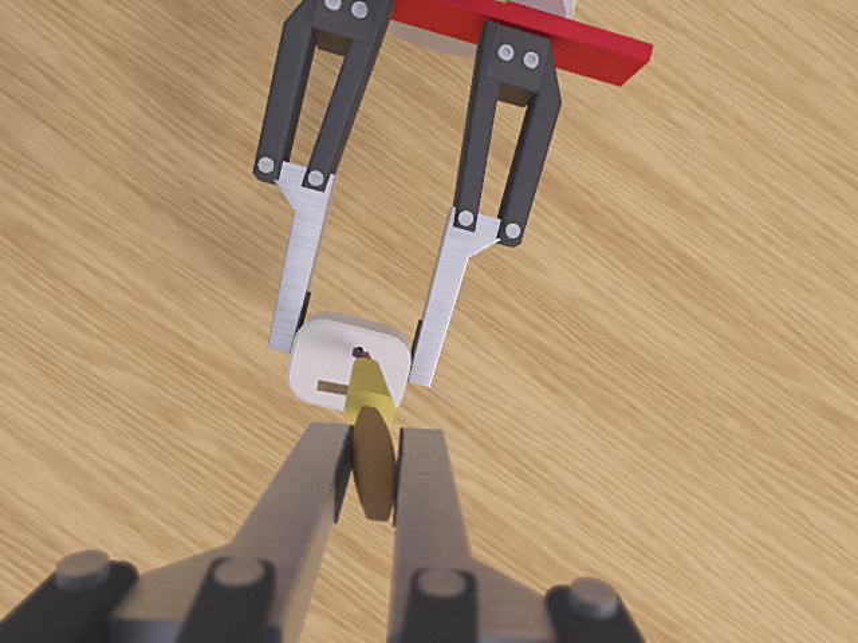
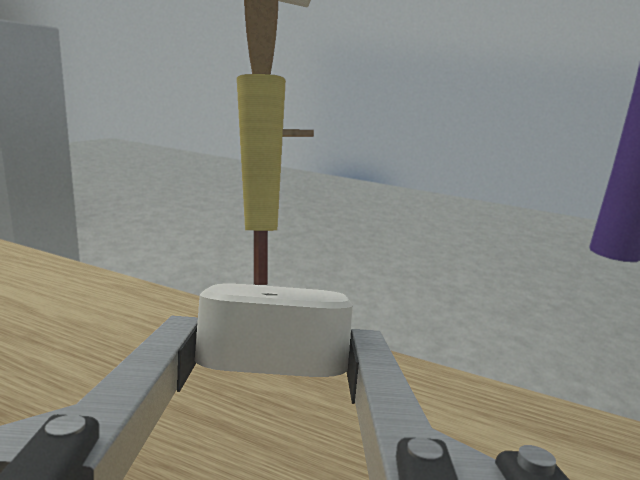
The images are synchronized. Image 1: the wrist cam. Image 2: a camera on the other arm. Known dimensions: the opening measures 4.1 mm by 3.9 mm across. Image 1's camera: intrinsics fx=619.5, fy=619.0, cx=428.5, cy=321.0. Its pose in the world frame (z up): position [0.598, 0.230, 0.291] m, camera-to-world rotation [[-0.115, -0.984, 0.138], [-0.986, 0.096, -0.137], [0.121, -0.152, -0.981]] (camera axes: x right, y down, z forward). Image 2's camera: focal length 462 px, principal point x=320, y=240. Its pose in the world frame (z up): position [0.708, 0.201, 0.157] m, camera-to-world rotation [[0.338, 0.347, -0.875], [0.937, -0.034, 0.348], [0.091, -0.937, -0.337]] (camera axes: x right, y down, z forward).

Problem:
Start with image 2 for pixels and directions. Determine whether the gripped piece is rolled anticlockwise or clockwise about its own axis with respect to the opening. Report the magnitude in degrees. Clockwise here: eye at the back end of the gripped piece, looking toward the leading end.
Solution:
Can't tell exactly from this view: probably between 7° clockwise and 20° anticlockwise. I'd look again from closer, or from another side.
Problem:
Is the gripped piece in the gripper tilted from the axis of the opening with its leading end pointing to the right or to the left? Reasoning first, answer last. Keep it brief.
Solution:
Leading end at x=261, y=284
50 mm back along its center line: x=261, y=65
If it were straight, that would be at x=278, y=66
The difference has a component of 17.2 px to the left
At about 4.42 px/mm, that's 17.2 / 4.42 = 3.9 mm
Its back end leans asin(3.9 / 50) = 4° that way, so its leading end points to the right
=> right
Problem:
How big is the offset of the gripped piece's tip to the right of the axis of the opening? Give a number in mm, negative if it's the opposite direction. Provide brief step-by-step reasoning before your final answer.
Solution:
Leading end at x=261, y=284, opening at x=270, y=294
Gap along the axis ≈ 2.1 mm
Pushed straight in, it lands at x=260, y=293
Its miss has a component of 9.6 px to the left
Scale that way ≈ 4.4 px/mm
Offset = 9.6 / 4.4 = 2.2 mm
=> -2.2
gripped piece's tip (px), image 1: x=365, y=356
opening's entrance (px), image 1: x=358, y=352
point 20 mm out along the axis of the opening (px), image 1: x=353, y=370
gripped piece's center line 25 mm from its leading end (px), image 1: x=367, y=381
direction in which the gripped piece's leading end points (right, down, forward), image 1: [-0.12, -0.20, 0.97]
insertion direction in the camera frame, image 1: [-0.04, -0.18, 0.98]
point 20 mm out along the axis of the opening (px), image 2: x=277, y=207
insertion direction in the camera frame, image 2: [-0.08, 1.00, 0.00]
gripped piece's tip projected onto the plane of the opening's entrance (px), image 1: x=365, y=354
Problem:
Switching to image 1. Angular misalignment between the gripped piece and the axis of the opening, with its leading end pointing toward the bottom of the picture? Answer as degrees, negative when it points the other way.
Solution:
-1
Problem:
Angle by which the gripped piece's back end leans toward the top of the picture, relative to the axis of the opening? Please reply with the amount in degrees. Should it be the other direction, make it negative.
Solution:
-1
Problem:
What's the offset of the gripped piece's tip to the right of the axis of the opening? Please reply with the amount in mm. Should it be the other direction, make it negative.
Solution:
2.1
